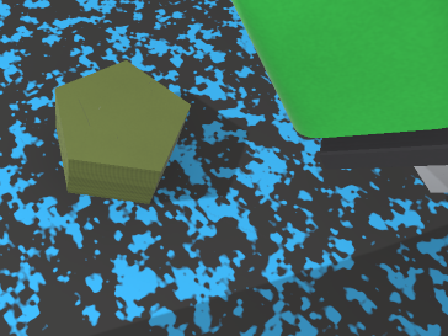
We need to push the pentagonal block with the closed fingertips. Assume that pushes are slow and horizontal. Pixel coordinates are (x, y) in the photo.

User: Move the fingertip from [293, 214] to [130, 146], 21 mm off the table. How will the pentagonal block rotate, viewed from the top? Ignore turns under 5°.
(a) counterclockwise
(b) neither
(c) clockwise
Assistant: c
